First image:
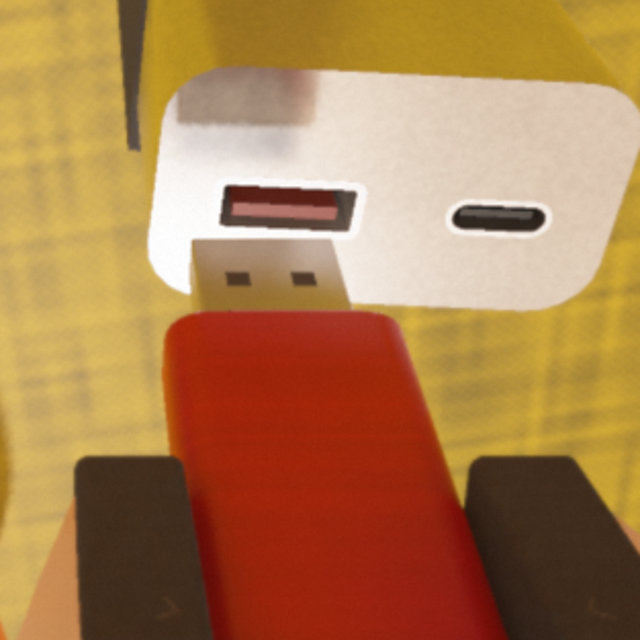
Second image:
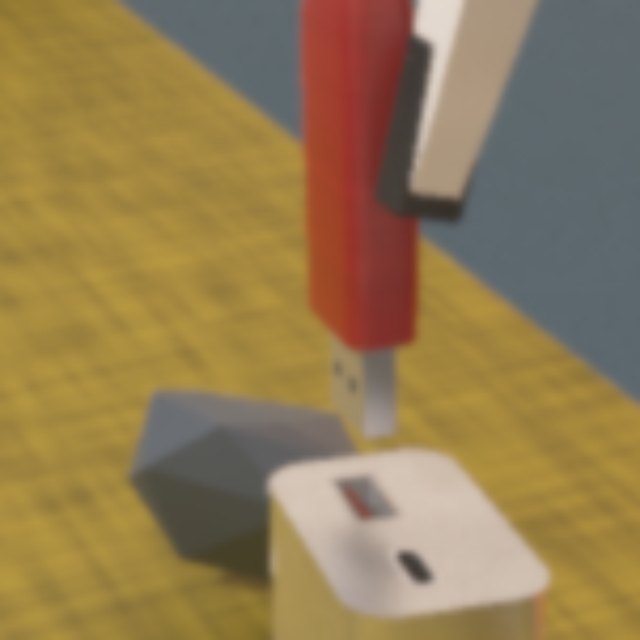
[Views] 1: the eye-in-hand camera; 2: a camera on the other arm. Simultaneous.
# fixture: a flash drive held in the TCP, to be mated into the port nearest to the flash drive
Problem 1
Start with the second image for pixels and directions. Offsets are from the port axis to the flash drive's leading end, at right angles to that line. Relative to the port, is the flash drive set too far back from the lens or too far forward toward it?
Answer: Too far back from the lens, 3.9 mm.

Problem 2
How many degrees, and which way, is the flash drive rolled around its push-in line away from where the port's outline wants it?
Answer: 2.9° counterclockwise.

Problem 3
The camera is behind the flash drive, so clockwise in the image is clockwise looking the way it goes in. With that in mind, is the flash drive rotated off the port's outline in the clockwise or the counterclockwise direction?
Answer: It's rotated off in the counterclockwise direction.
